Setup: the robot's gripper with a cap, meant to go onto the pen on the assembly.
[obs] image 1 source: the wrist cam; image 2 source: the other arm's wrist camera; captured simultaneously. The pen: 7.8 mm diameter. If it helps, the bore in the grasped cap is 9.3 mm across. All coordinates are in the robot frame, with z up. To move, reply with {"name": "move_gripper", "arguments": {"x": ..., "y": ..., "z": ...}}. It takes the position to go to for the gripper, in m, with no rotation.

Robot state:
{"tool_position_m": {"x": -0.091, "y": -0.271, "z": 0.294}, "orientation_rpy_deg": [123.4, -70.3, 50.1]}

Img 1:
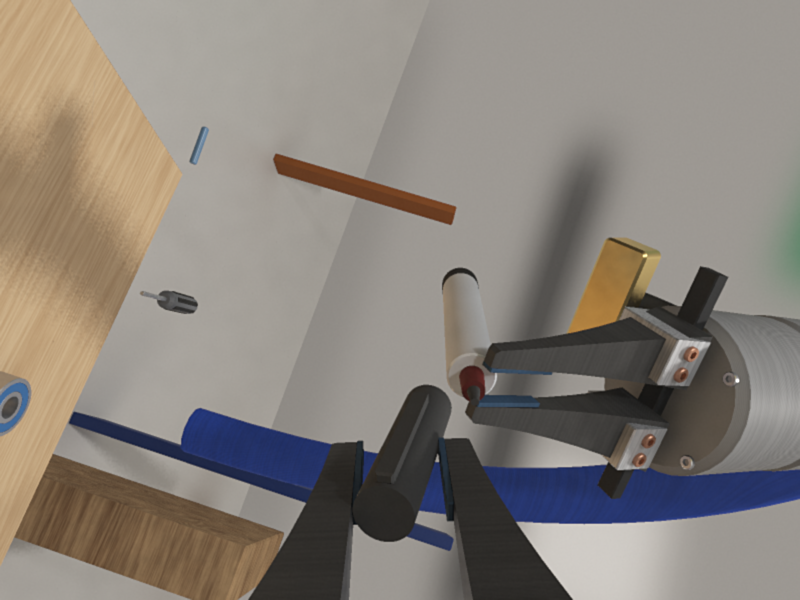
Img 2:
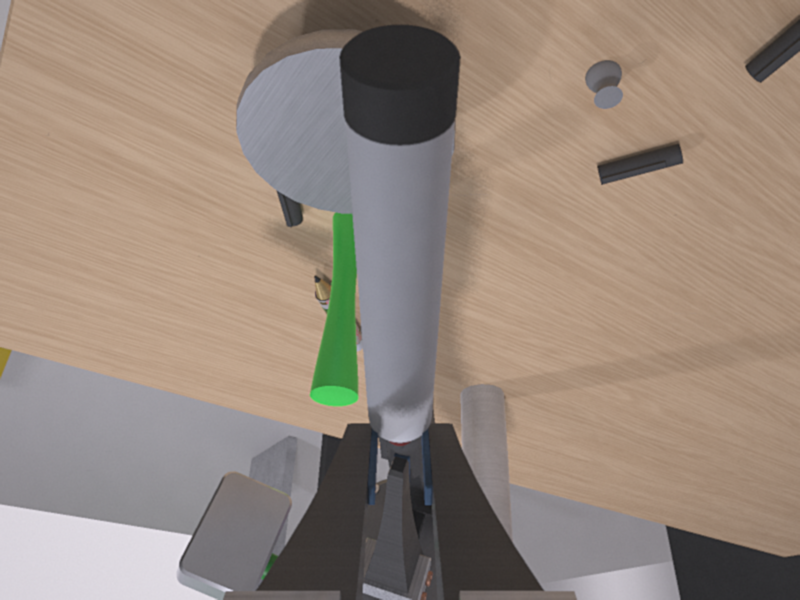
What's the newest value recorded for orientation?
[123.4, -70.3, 50.1]
